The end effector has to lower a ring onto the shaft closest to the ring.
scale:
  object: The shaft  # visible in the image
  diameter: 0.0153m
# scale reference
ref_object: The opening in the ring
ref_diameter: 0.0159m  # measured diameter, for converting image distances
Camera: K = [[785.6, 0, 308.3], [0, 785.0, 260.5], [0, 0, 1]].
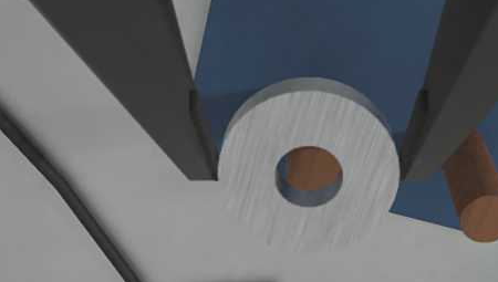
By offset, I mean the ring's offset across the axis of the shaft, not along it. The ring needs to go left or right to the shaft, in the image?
Right
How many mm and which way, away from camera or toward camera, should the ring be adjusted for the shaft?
14 mm away from the camera.
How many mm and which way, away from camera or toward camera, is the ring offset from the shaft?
14 mm toward the camera.
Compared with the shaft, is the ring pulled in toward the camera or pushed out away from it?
Pulled in
